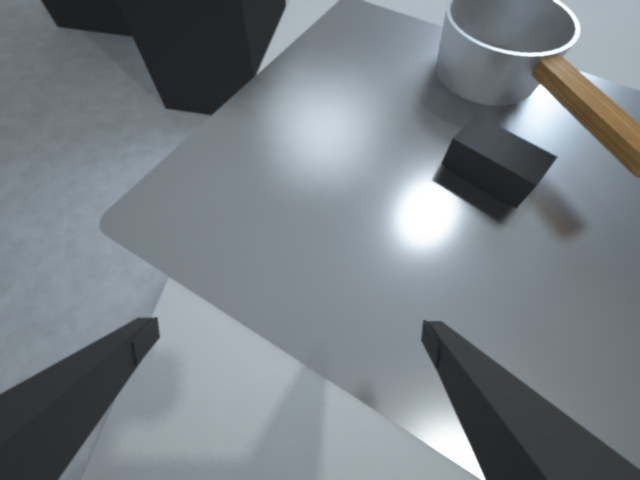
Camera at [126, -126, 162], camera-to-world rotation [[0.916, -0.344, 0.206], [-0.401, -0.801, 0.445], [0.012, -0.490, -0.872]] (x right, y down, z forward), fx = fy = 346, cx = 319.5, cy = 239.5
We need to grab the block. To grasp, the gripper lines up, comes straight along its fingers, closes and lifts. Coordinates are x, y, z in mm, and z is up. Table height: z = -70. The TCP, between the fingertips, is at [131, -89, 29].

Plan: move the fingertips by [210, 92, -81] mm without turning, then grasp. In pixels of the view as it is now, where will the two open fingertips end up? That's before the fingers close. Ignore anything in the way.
[431, 151] and [552, 153]

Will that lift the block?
Yes.

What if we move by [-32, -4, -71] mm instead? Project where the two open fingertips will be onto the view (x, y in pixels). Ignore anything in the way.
[152, 392] and [339, 394]

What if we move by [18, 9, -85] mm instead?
[238, 339] and [401, 341]

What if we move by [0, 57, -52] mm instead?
[175, 262] and [346, 265]

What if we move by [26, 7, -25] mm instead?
[233, 306] and [446, 308]

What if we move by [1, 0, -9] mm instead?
[170, 332] and [418, 334]

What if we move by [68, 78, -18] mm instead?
[266, 164] and [443, 166]

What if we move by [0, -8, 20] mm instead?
[140, 334] and [451, 338]
